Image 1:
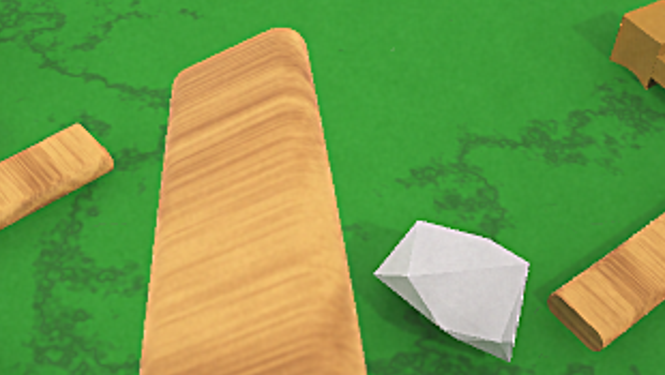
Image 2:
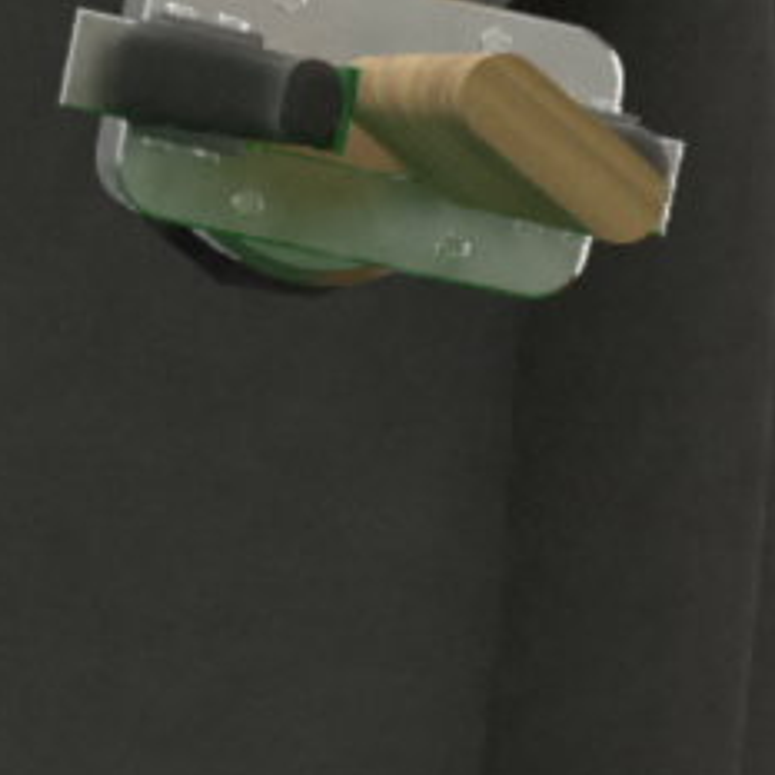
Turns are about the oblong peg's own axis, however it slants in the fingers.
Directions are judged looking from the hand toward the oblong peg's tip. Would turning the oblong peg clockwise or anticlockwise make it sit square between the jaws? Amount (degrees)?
Clockwise, 28 degrees
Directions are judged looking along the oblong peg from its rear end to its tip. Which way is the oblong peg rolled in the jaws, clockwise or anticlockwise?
Anticlockwise
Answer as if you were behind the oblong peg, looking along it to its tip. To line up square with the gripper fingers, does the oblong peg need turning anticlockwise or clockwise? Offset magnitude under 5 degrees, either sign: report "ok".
Clockwise
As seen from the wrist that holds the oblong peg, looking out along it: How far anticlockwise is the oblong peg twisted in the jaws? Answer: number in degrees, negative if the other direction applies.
+28
